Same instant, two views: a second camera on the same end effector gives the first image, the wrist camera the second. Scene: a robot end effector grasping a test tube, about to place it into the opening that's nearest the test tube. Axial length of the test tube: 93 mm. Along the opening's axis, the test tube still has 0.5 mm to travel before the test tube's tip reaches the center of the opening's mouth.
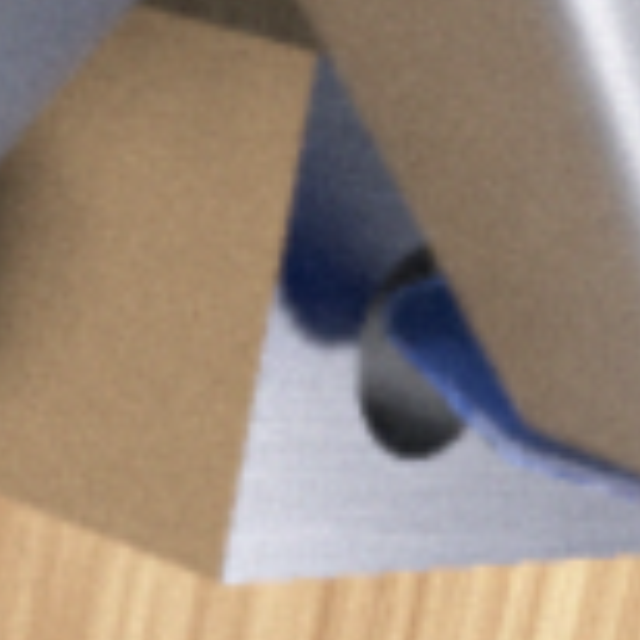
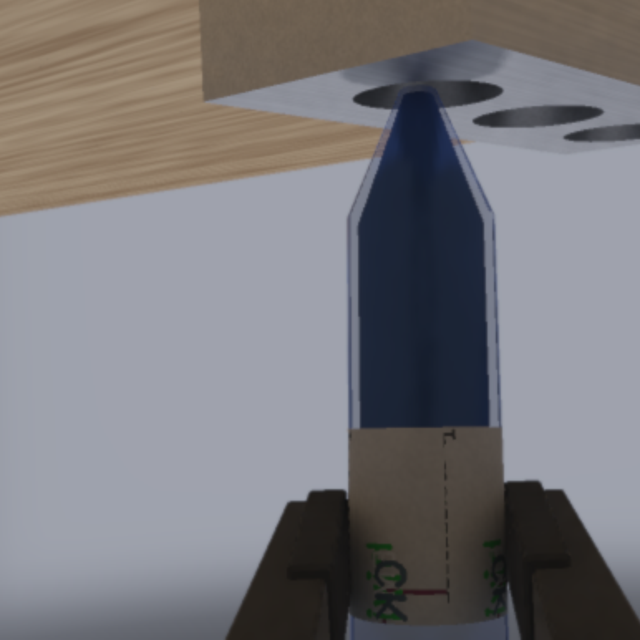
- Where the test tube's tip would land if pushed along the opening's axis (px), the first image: (398, 314)
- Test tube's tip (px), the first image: (402, 315)
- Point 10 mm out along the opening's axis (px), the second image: (431, 164)
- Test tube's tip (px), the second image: (418, 90)

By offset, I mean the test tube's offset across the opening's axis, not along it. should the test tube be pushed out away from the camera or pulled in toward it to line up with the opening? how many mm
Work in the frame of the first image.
pushed out away from the camera, 7 mm

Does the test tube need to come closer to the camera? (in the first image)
No.
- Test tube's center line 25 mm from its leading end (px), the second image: (421, 269)
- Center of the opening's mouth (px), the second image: (427, 96)
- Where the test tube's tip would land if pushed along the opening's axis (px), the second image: (417, 87)
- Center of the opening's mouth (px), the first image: (434, 350)

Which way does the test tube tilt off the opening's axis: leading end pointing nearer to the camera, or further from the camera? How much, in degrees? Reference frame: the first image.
7° further

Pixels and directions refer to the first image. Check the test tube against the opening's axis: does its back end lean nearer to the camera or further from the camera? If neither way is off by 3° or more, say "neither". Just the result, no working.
Nearer

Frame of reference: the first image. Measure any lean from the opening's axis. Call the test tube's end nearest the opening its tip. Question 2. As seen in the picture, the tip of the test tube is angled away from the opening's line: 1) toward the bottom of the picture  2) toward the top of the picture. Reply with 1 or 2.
1

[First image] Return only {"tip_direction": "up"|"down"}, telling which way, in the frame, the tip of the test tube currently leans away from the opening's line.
{"tip_direction": "down"}
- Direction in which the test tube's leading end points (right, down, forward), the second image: [-0.01, -0.98, 0.17]
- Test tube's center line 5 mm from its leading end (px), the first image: (441, 326)
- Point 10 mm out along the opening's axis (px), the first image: (518, 378)

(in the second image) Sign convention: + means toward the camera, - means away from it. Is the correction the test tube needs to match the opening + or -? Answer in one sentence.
The correction is -.

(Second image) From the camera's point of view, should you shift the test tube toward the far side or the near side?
The far side
